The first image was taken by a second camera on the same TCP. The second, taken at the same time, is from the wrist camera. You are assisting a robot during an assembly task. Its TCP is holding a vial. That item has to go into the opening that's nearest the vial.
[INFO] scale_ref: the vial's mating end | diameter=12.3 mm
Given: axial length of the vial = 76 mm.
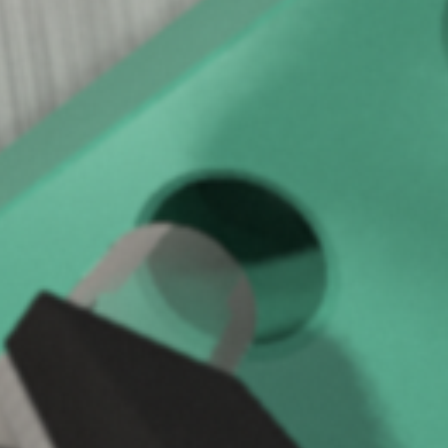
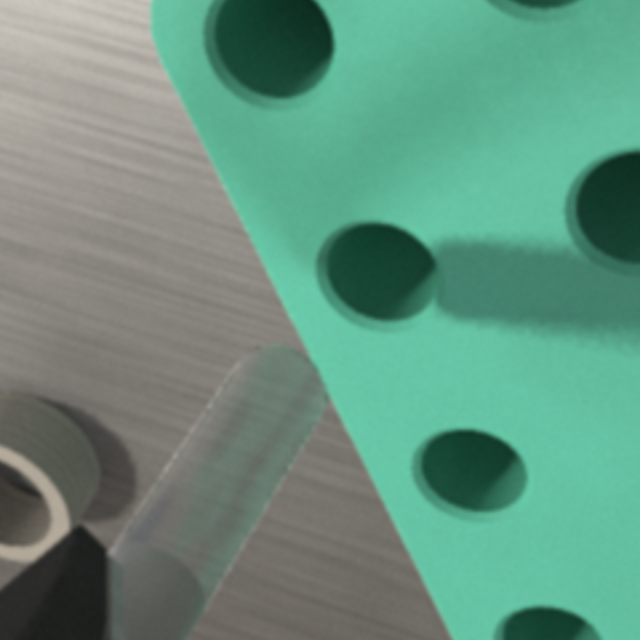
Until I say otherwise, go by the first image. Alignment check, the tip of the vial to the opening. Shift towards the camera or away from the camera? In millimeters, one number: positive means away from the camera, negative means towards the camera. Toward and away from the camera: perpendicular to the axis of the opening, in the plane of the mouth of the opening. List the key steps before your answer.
The first image: tip at (176, 298), opening at (233, 264)
The second image: tip at (284, 381), opening at (379, 277)
Let g be the gap along the axis, d the offset away from the first image's camera, and s the offset to the right in the first image
s ≈ -3.3 mm
In the first image it looks 4.3 mm out along the axis: 0.33 g + 0.94 d + 0.02 s = 4.3
In the second image it looks 16.5 mm out along the axis: 0.59 g + 0.2 d - 0.78 s = 16.5
Solving: g = 25.0 mm, d = -4.1 mm
=> 4.1
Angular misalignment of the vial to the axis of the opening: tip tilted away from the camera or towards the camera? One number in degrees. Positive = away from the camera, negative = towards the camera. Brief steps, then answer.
If it were straight, the vial would be seen about 21° from end-on
It's seen about 19° from end-on
Its tail end leans 21 - 19 = 2° towards the camera, so its tip points away from the camera
=> 2
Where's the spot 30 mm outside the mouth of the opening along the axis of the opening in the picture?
(194, 385)
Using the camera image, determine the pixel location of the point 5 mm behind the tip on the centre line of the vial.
(165, 314)
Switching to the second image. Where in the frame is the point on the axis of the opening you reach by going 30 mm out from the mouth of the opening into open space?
(313, 411)
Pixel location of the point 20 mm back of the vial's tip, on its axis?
(219, 483)
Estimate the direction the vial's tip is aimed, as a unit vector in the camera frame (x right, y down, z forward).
[0.45, -0.65, 0.62]
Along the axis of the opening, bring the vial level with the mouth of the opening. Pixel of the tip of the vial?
(341, 273)
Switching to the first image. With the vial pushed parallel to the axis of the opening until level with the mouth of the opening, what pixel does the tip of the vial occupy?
(211, 208)
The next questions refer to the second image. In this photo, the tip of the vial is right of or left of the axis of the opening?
left
